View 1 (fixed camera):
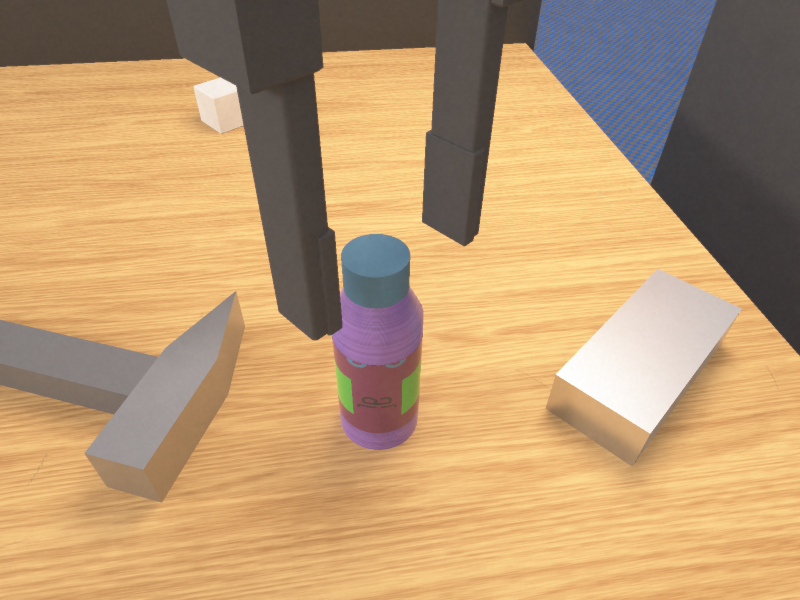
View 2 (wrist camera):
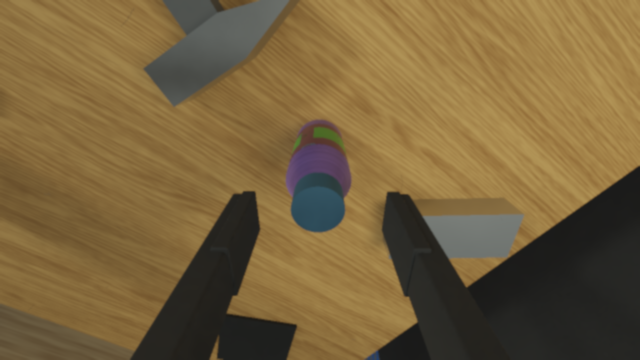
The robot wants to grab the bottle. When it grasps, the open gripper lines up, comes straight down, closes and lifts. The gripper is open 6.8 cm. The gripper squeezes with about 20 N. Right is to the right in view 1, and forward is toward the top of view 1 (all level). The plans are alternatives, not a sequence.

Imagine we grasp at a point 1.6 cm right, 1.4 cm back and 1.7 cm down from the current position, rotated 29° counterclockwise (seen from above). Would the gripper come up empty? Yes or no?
Yes

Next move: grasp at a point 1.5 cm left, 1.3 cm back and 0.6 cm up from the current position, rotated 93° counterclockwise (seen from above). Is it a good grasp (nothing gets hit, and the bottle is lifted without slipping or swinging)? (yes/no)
no

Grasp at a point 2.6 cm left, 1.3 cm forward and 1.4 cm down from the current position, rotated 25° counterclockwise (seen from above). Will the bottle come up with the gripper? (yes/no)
no

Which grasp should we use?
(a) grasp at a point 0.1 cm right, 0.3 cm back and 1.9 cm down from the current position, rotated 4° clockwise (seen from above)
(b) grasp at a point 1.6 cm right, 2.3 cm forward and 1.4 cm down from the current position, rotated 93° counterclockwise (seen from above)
(a)

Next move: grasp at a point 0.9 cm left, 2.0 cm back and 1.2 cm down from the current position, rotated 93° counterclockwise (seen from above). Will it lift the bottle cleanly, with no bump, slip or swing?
No.

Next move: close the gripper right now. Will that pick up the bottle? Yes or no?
Yes
